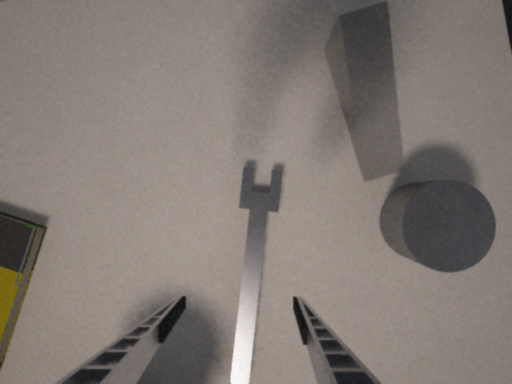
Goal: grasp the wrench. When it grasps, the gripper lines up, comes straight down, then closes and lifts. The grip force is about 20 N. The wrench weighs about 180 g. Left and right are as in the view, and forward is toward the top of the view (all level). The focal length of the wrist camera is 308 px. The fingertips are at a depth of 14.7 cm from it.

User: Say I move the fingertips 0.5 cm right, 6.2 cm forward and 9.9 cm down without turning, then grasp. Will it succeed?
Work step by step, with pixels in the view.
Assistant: Open fingertips: (221, 180) and (285, 180)
Their height above the table: 0.5 cm
Way in: clear.
The fingers overlap it by 0.3 cm from their tips.
Width at the pads: 3.1 cm
Once gripped, the pads press on it head-on.
Weight: about 180 g
Center of mass: (252, 265), 6.8 cm horizontally from the middle of where it's gripped
The pads can hold that.
Answer: Yes.
